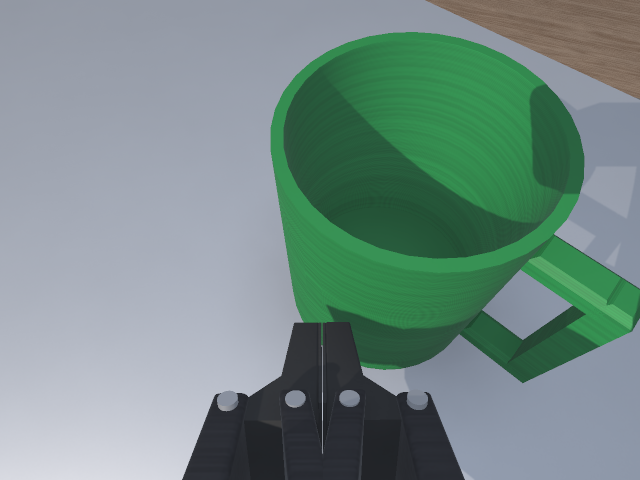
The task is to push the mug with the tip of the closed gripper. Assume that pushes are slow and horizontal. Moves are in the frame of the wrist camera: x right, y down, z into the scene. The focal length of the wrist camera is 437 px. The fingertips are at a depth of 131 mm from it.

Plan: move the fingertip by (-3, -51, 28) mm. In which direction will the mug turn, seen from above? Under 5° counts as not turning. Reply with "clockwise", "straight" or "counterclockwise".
clockwise

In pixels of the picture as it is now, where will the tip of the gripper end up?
(314, 192)

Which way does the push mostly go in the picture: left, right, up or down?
up

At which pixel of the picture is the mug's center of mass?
(406, 244)

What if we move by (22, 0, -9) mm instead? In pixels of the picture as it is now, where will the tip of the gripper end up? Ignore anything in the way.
(399, 357)

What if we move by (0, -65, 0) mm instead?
(322, 132)

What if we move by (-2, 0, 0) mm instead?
(314, 349)

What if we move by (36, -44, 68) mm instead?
(400, 215)

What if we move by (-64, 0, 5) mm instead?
(117, 345)

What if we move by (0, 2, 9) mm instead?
(321, 348)
